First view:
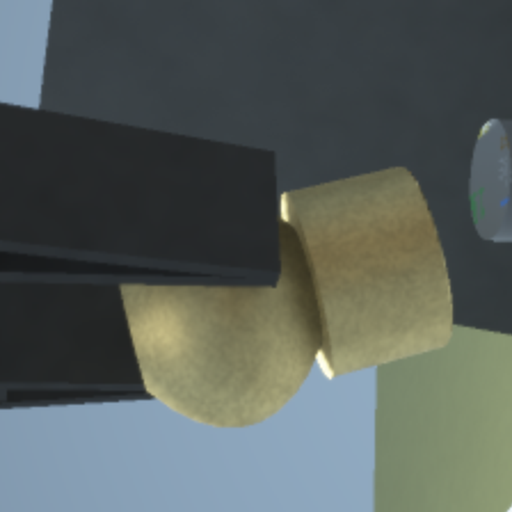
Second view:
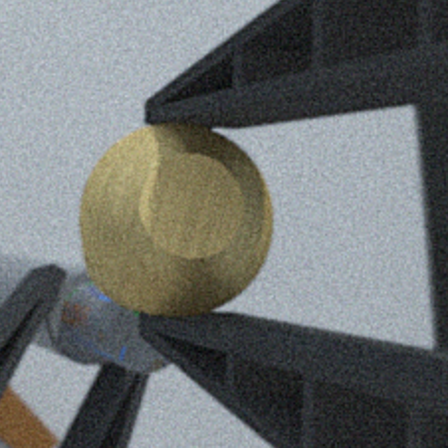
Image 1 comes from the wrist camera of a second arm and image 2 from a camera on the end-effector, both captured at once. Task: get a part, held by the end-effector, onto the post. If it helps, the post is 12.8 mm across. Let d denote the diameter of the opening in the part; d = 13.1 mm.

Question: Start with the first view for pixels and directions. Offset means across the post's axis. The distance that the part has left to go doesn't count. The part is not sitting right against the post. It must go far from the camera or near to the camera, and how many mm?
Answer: Near to the camera, by 11.3 mm.
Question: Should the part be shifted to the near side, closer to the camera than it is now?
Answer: Yes
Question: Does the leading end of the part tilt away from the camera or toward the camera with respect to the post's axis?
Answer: toward
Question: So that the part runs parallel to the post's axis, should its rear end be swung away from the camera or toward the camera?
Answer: toward
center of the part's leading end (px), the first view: [422, 256]
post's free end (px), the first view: [489, 179]
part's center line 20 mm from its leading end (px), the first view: [252, 299]
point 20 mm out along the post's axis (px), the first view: [304, 168]
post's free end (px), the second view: [149, 333]
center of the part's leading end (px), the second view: [148, 245]
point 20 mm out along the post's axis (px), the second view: [200, 348]
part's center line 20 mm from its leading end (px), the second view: [171, 224]
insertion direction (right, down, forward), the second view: [-0.41, -0.02, 0.91]
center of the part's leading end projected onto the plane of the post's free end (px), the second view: [139, 244]
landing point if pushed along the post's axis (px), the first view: [453, 257]
